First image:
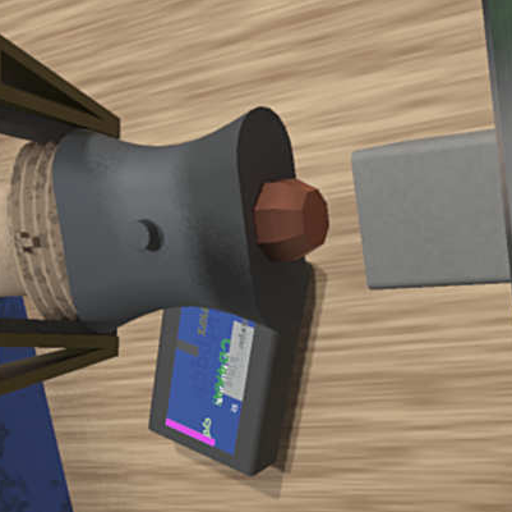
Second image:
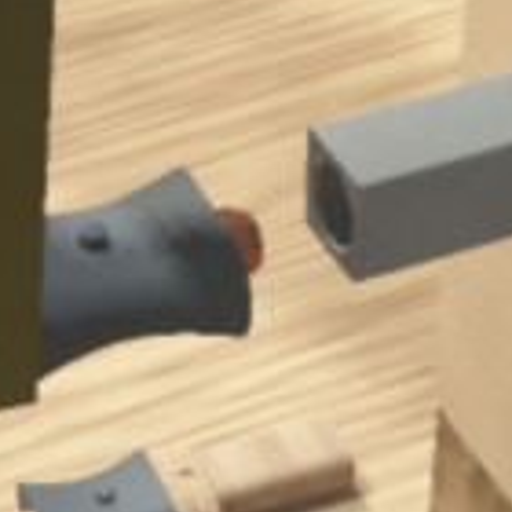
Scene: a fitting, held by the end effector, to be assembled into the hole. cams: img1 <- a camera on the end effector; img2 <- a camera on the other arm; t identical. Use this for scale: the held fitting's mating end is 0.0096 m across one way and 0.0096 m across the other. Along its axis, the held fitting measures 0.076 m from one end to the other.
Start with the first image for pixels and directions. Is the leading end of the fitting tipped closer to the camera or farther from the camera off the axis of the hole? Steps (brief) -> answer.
Leading end at (316, 218)
50 mm back along its center line: (8, 237)
If it were straight, that would be at (21, 246)
The difference has a component of 11.9 px closer to the camera
At about 5.16 px/mm, that's 11.9 / 5.16 = 2.3 mm
Its tail end leans asin(2.3 / 50) = 3° that way, so its leading end points farther from the camera
Answer: farther

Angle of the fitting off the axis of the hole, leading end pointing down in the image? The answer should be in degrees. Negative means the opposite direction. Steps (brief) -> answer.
Leading end at (316, 218)
50 mm back along its center line: (8, 237)
If it were straight, that would be at (21, 246)
The difference has a component of 9.6 px up in the image
At about 6.99 px/mm, that's 9.6 / 6.99 = 1.4 mm
Its tail end leans asin(1.4 / 50) = 2° that way, so its leading end points down in the image
Answer: 2

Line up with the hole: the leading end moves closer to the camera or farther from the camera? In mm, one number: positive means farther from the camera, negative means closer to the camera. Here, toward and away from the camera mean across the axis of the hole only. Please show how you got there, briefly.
The first image: leading end at (316, 218), hole at (389, 212)
The second image: leading end at (253, 241), hole at (331, 206)
Let g be the gap along the axis, d the offset away from the first image's camera, and s the offset downward in the first image
s ≈ -0.2 mm
In the first image it looks 8.9 mm out along the axis: 0.89 g - 0.45 d = 8.9
In the second image it looks 1.5 mm across the axis (down is positive): 0.83 d + 0.56 s = 1.5
Solving: g = 11.0 mm, d = 1.9 mm
Answer: -1.9
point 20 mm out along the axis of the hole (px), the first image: (244, 226)
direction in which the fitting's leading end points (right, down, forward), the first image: [0.87, 0.00, -0.49]
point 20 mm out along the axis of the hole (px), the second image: (187, 247)
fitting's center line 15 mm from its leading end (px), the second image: (142, 266)
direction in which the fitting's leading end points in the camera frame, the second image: [0.94, -0.25, 0.22]
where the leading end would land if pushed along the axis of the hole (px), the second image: (331, 218)
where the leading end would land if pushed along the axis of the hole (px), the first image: (397, 210)

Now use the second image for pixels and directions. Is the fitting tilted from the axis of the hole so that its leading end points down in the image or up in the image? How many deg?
3° down

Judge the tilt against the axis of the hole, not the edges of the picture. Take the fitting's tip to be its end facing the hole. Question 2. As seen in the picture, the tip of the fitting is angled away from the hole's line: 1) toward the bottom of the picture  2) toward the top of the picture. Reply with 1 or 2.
1
